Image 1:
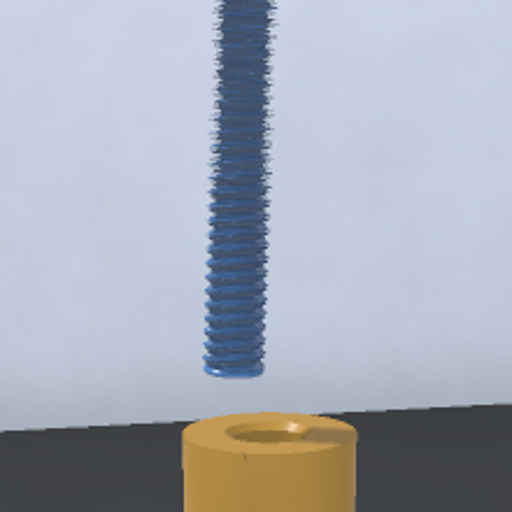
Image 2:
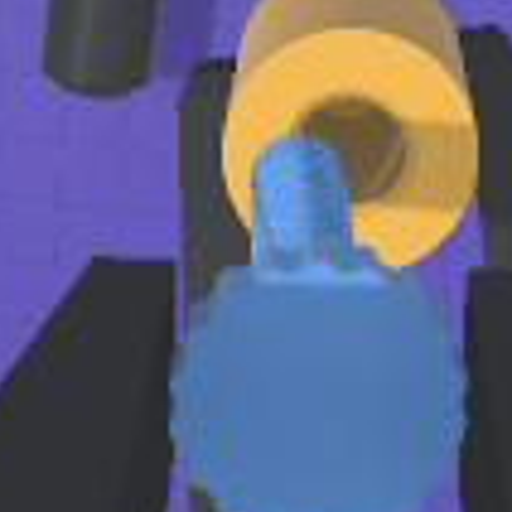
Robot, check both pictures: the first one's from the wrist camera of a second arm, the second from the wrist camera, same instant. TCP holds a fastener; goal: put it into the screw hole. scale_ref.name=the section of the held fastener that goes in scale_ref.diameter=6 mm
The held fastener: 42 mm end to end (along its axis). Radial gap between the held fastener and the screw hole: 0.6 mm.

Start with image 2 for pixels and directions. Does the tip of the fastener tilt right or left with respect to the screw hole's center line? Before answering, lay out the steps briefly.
Tip at (296, 177)
30 mm back along its center line: (311, 329)
If it were straight, that would be at (285, 320)
The difference has a component of 25.5 px right
At about 19.35 px/mm, that's 25.5 / 19.35 = 1.3 mm
Its back end leans asin(1.3 / 30) = 2° that way, so its tip points left
Answer: Left
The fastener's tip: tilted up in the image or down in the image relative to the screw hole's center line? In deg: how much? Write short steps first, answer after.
Tip at (296, 177)
30 mm back along its center line: (311, 329)
If it were straight, that would be at (285, 320)
The difference has a component of 9.3 px down in the image
At about 18.56 px/mm, that's 9.3 / 18.56 = 0.5 mm
Its back end leans asin(0.5 / 30) = 1° that way, so its tip points up in the image
Answer: Up, 1°
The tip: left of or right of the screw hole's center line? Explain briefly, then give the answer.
Tip at (296, 177), screw hole at (350, 154)
Gap along the axis ≈ 5.7 mm
Pushed straight in, it lands at (297, 155)
Its miss has a component of 52.8 px left
Scale that way ≈ 15.49 px/mm
Offset = 52.8 / 15.49 = 3.4 mm
Answer: Left
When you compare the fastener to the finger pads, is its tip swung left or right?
Left
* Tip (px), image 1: (233, 372)
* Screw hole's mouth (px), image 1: (269, 431)
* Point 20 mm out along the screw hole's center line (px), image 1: (269, 216)
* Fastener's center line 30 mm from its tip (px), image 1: (244, 31)
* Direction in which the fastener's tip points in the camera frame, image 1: [-0.04, 0.94, 0.33]
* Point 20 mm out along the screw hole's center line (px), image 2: (351, 237)
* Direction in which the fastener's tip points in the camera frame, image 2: [-0.03, -0.22, 0.98]
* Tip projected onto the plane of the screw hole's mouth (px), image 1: (234, 430)
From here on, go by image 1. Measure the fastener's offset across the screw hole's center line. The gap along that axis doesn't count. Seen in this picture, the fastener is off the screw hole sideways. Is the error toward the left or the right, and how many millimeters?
Toward the left, 3.4 mm
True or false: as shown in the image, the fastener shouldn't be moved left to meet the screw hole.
True
